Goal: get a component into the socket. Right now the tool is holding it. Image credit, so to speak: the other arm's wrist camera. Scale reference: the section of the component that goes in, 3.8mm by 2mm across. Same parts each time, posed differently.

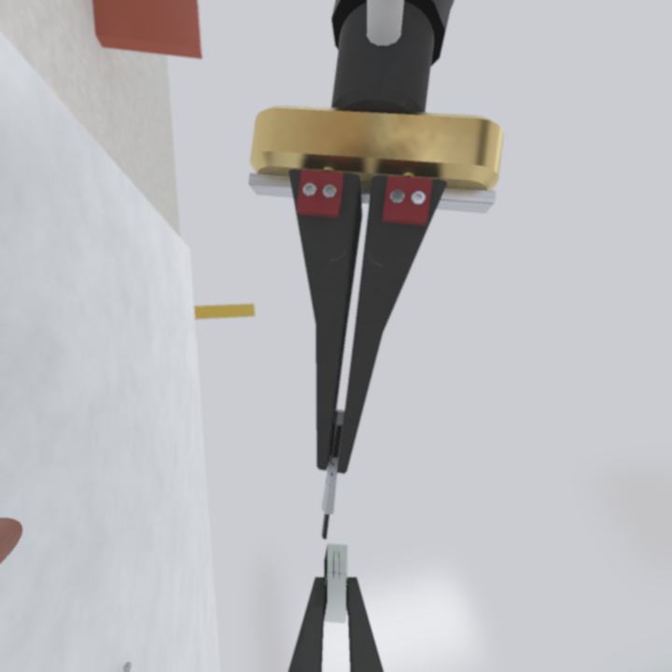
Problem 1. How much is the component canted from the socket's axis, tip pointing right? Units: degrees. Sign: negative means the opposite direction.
-7.3
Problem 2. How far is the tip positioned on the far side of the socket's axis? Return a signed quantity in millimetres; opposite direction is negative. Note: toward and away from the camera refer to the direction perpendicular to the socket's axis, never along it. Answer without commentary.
2
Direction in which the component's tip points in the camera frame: [-0.12, 0.99, -0.02]
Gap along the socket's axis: 5 mm

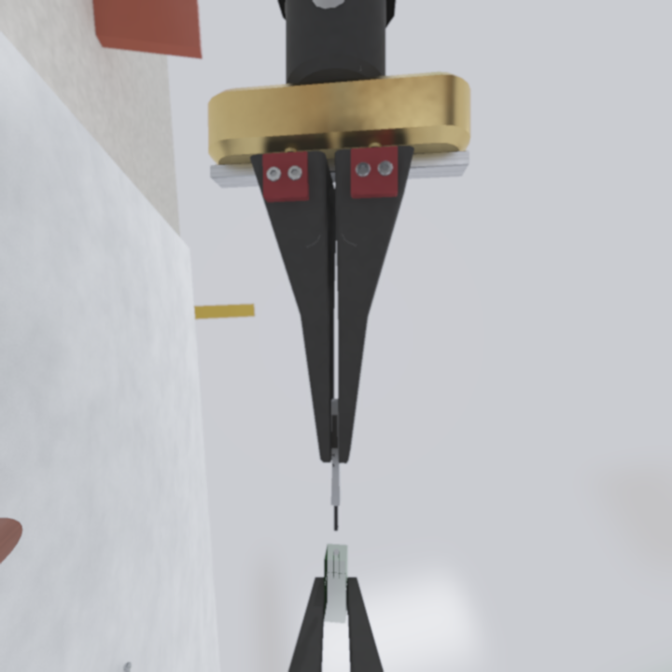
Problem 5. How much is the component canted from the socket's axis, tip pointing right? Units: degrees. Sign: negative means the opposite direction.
0.0
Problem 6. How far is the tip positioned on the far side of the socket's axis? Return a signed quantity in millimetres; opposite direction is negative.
0
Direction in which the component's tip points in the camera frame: [0.00, 1.00, 0.02]
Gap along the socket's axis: 10 mm

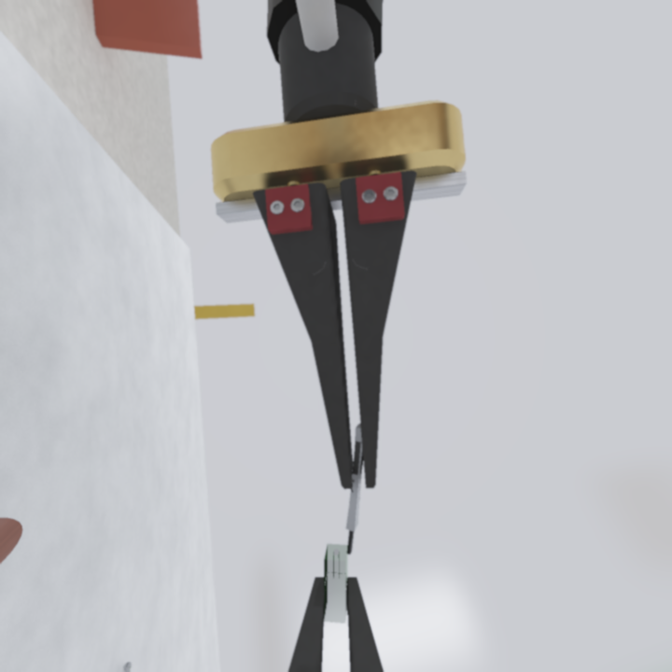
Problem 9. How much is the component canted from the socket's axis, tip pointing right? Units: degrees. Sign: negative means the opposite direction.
-5.2
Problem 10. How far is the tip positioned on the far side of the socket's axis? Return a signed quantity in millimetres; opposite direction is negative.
0
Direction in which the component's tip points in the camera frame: [-0.09, 0.99, 0.08]
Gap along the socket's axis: 0 mm

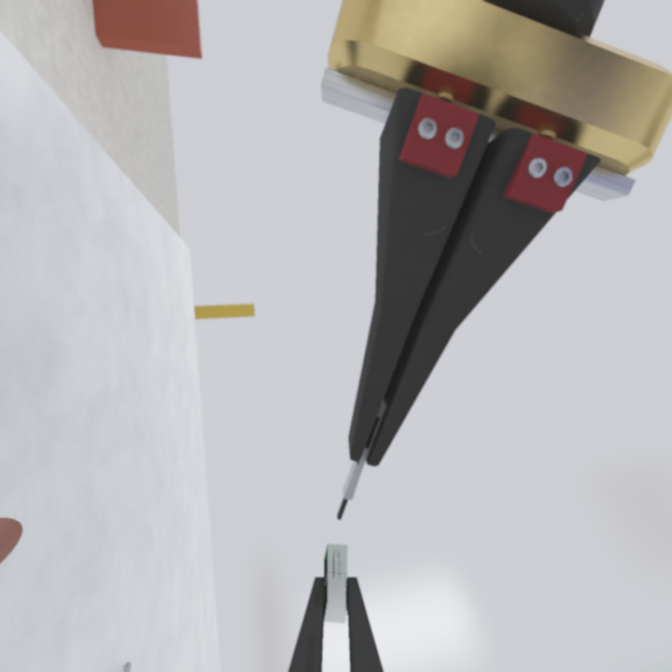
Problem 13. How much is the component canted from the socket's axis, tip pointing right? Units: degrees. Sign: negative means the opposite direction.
-17.5
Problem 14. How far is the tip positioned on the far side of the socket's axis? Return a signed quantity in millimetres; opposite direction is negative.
-1
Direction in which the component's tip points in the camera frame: [-0.30, 0.93, 0.21]
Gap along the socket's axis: 16 mm

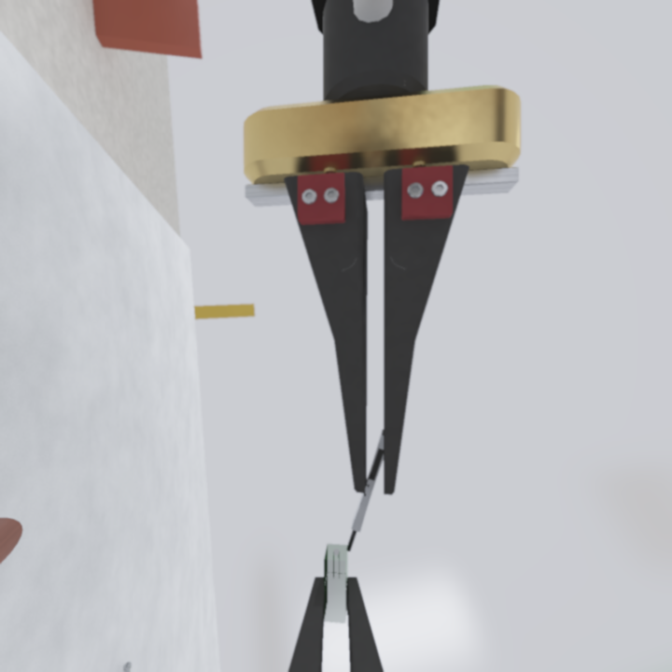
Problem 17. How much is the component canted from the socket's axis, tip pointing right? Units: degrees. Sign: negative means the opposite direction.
-15.5
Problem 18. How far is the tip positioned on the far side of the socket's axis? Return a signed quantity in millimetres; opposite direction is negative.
0
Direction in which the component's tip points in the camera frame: [-0.26, 0.94, 0.20]
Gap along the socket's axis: 2 mm

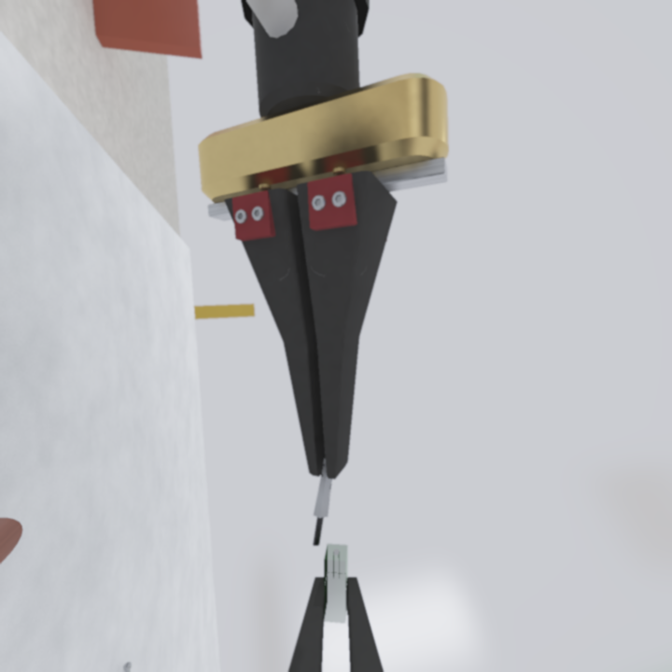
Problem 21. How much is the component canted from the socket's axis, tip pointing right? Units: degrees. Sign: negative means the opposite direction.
-9.7
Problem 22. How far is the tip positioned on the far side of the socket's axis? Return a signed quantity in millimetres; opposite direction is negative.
2
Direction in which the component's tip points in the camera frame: [-0.16, 0.95, -0.26]
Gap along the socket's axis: 2 mm

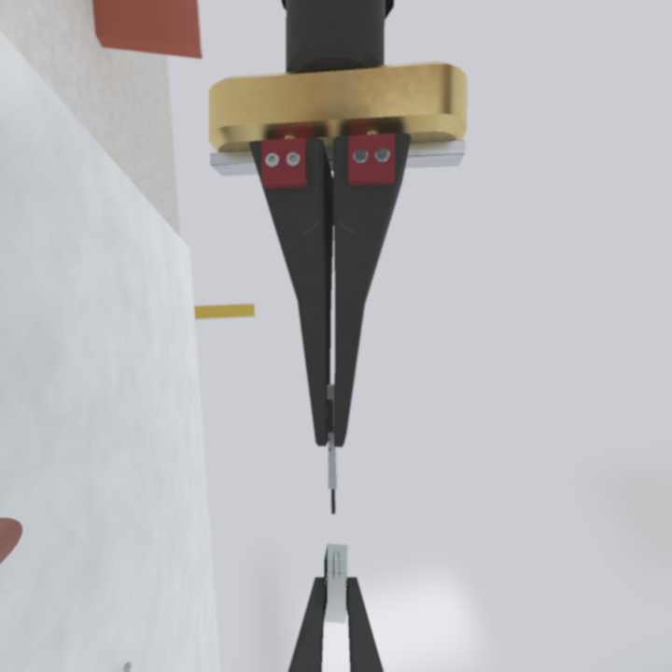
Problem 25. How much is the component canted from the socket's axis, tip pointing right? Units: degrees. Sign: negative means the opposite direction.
1.0
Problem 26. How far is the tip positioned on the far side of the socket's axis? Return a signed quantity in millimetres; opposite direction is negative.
2
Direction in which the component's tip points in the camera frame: [0.02, 1.00, 0.01]
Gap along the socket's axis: 16 mm

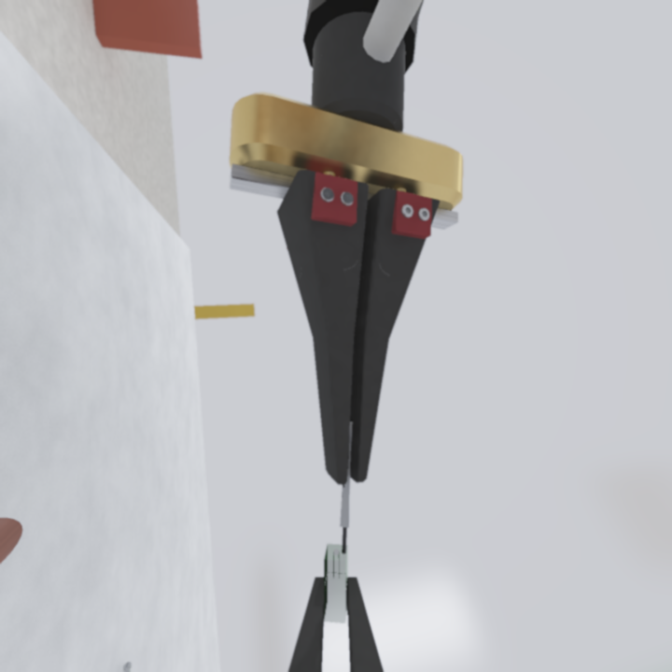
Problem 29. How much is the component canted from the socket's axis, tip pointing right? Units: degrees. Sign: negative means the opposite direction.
-2.0
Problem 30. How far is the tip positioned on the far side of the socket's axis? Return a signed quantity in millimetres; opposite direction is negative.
-1
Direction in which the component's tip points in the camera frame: [-0.03, 1.00, -0.05]
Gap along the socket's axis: 1 mm
